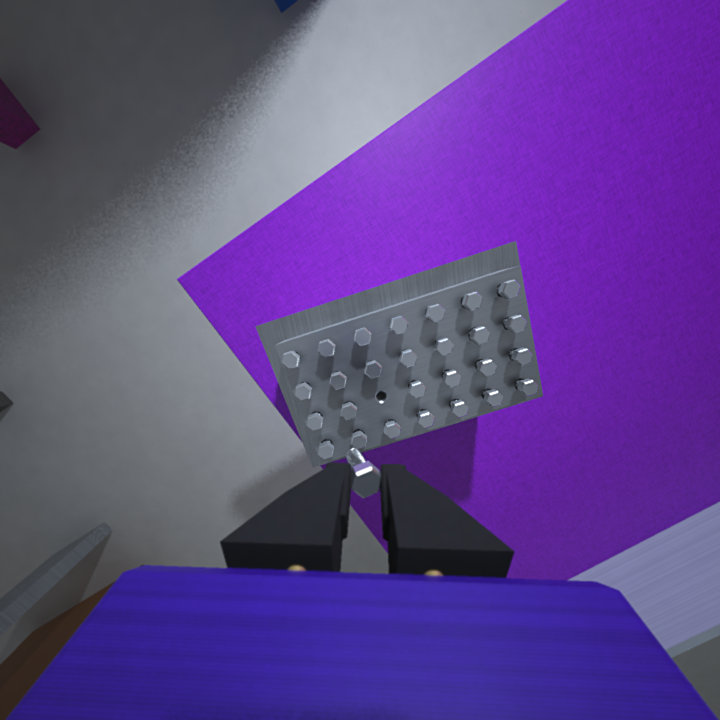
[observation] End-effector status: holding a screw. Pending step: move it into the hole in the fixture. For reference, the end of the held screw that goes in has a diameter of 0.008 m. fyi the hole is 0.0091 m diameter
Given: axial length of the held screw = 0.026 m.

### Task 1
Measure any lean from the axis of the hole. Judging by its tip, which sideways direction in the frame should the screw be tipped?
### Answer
Right
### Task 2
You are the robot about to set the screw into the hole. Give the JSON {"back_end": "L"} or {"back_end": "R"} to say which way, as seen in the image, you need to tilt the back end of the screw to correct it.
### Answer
{"back_end": "L"}
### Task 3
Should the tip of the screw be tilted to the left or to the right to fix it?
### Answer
The tip should be tilted to the right.
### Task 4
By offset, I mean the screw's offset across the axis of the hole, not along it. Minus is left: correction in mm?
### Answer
24.8 mm
